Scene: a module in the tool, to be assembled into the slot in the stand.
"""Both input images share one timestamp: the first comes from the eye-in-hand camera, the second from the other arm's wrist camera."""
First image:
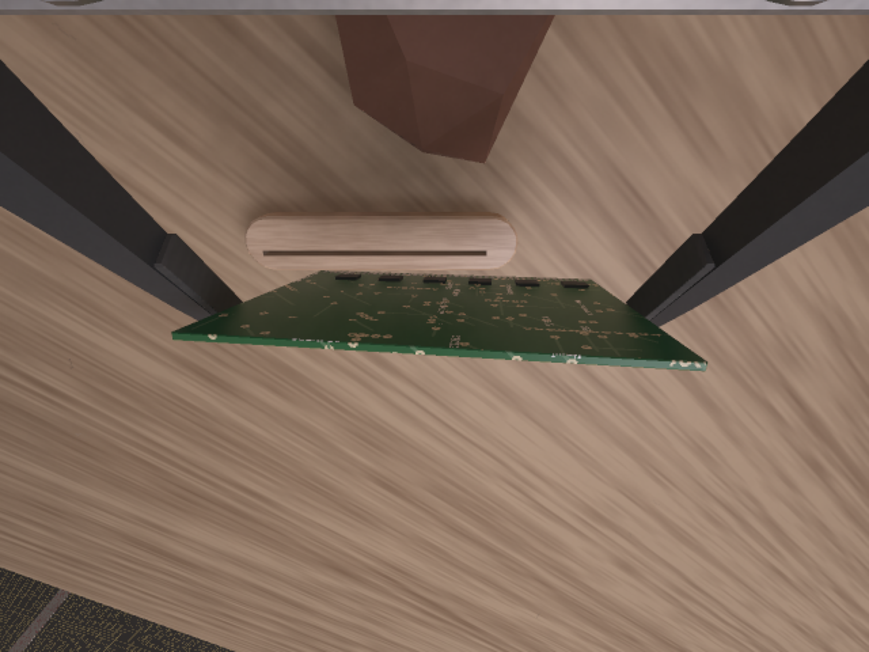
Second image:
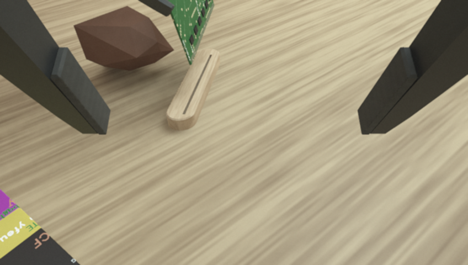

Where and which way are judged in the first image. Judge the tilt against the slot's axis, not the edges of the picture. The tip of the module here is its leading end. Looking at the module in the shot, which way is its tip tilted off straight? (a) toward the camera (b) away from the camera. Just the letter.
b
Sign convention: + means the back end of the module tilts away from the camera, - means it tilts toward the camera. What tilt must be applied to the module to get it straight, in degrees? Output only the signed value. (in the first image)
+6
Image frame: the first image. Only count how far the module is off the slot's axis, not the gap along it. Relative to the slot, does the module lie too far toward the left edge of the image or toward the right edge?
It lies too far toward the right edge.
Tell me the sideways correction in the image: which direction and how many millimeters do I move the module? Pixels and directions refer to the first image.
Left, 29 mm
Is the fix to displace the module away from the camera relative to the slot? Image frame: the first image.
Yes
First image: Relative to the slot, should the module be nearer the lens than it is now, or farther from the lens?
Farther
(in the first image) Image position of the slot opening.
(374, 253)
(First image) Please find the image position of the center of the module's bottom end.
(449, 276)
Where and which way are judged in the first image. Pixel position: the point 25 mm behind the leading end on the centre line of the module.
(442, 293)
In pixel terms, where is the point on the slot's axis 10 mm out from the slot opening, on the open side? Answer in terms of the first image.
(371, 260)
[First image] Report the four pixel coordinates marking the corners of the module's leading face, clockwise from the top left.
(327, 270), (583, 278), (582, 283), (327, 274)
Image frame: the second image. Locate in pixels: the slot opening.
(199, 80)
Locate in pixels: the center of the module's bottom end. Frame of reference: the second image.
(203, 32)
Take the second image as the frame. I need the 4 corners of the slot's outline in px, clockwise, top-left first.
(209, 55), (211, 55), (185, 112), (183, 112)
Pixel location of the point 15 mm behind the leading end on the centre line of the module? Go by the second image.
(198, 16)
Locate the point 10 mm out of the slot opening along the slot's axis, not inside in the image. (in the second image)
(197, 70)
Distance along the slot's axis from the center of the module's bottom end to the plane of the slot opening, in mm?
30 mm
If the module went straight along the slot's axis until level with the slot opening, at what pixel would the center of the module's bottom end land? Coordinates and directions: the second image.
(207, 63)
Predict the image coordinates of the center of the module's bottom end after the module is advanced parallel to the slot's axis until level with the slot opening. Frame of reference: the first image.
(447, 253)
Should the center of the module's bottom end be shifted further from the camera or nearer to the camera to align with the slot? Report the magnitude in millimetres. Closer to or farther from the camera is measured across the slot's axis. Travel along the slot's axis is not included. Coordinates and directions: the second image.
29 mm nearer
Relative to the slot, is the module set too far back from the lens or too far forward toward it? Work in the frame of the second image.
Too far back from the lens, 29 mm.
